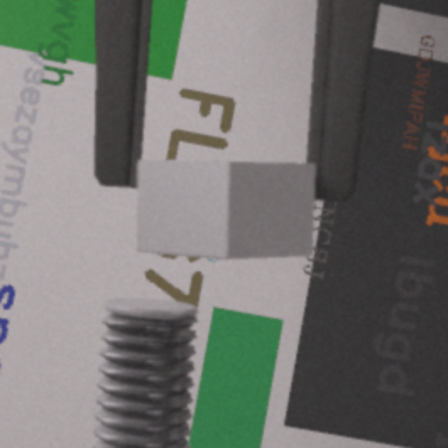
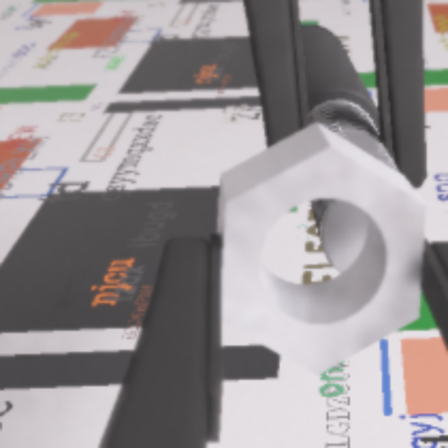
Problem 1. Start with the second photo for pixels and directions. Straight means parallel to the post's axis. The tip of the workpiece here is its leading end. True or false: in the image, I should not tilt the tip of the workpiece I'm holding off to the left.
True

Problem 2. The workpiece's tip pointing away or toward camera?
away

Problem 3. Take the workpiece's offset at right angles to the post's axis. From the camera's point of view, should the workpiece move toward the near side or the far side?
Toward the far side.

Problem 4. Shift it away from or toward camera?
Away

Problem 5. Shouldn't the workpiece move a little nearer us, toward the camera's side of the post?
No

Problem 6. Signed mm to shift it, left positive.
-8 mm
